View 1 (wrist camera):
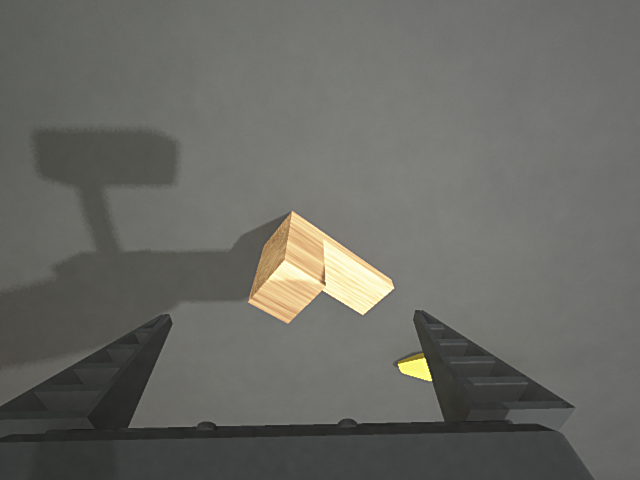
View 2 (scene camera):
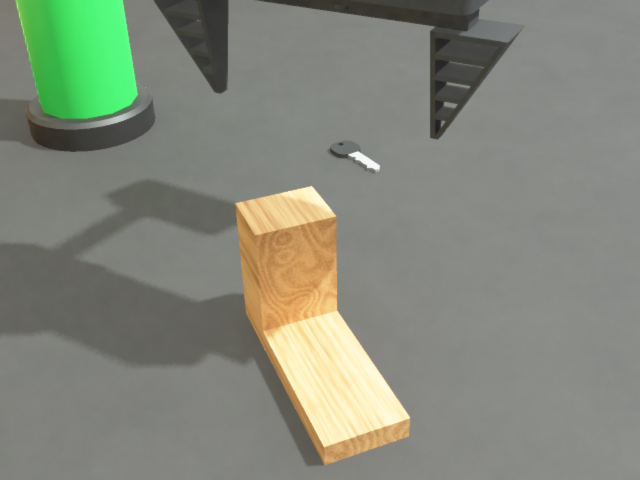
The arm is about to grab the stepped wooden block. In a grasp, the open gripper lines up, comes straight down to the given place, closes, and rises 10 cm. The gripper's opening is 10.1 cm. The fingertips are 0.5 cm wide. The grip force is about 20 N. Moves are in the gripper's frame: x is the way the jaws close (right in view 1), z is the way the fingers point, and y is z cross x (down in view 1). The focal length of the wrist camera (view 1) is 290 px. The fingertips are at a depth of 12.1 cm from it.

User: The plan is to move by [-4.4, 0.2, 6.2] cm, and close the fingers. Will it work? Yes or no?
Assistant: No
